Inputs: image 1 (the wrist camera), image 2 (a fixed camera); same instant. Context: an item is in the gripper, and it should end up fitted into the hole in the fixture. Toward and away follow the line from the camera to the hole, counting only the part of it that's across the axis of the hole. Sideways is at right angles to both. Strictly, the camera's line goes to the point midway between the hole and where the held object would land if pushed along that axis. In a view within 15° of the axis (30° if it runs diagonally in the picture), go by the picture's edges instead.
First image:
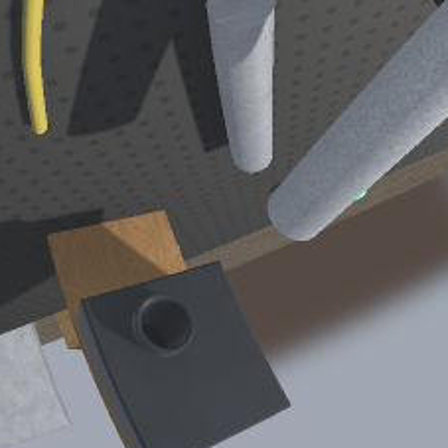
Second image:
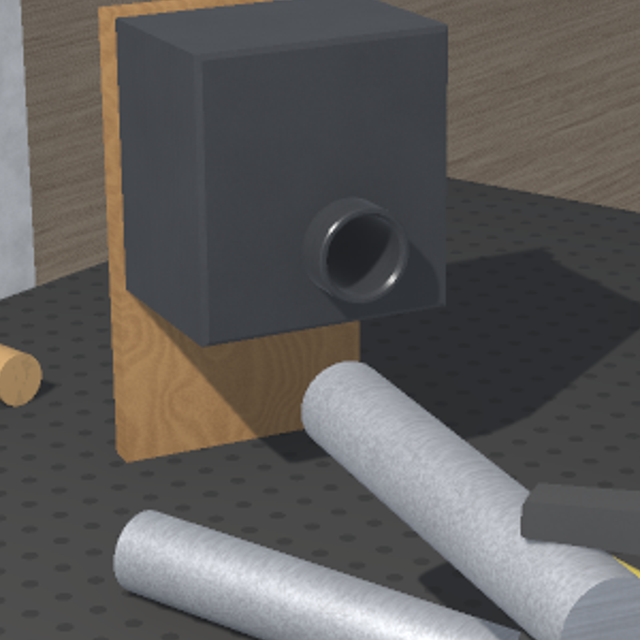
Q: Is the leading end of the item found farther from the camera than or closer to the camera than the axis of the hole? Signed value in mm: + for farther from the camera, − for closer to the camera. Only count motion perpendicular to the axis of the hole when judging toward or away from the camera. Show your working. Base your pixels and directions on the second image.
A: The second image: tip at (343, 404), hole at (365, 256)
The first image: tip at (294, 213), hole at (165, 322)
Let g be the gap along the axis, d the offset away from the second image's camera, and s the offset downward in the second image
s ≈ 29.5 mm
In the second image it looks 11.3 mm out along the axis: 0.53 g + 0.85 d - 0.05 s = 11.3
In the first image it looks 9.0 mm across the axis (right is positive): -0.92 d - 0.4 s = 9.0
Solving: g = 60.4 mm, d = -22.6 mm
Final answer: -22.6
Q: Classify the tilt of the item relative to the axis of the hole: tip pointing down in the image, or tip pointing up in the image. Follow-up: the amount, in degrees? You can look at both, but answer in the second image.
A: 2° up
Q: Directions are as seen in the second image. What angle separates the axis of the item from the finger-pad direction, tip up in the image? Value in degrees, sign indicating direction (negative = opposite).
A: 1
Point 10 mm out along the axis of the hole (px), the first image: (170, 316)
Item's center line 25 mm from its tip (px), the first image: (334, 173)
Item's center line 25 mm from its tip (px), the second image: (398, 450)
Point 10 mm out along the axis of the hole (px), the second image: (385, 268)
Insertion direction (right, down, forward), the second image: [-0.39, -0.28, 0.88]
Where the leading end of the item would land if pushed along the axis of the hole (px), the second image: (224, 319)
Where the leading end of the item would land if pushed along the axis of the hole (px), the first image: (234, 274)
